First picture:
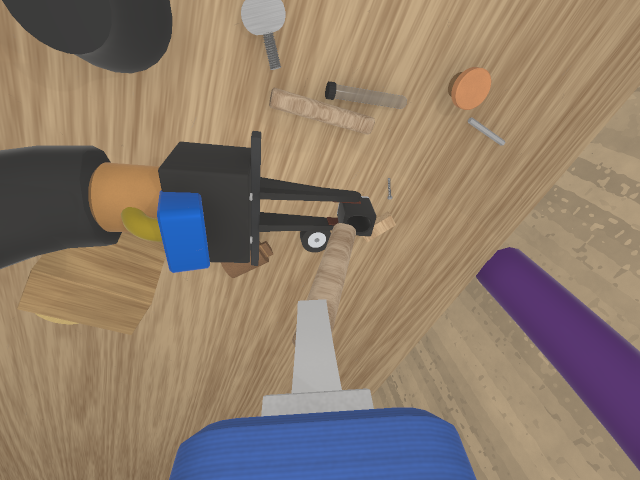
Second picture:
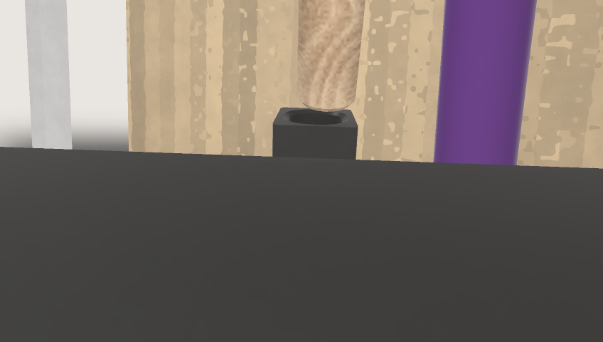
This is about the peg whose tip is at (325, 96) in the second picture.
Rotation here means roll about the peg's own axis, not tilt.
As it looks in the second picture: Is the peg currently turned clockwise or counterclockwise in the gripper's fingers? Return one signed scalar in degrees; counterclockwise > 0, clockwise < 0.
-9

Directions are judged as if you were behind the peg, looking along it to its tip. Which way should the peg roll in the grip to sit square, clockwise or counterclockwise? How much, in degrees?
counterclockwise, 9°
